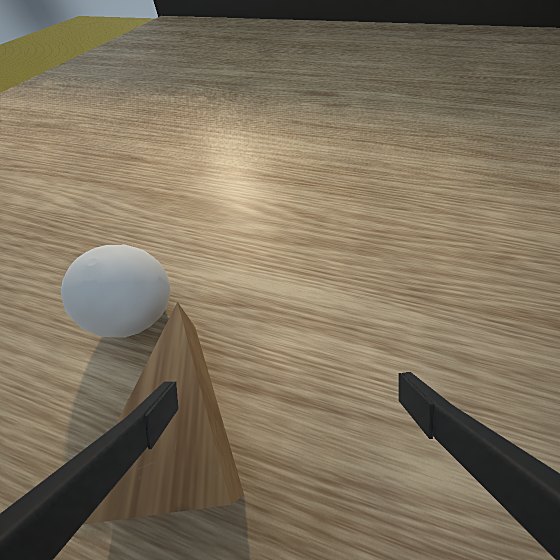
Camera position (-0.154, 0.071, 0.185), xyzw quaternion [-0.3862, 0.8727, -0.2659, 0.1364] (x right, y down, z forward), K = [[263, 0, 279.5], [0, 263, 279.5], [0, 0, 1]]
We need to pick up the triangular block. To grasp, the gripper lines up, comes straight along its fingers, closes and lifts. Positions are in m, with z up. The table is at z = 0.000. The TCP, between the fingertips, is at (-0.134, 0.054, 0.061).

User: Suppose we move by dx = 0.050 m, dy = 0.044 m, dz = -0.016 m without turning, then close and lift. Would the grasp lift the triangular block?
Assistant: No.

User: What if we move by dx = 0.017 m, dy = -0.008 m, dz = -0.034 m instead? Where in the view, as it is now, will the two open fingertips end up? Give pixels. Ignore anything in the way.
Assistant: (196, 374) and (362, 368)

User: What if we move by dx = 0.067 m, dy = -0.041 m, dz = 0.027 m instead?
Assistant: (165, 228) and (351, 220)
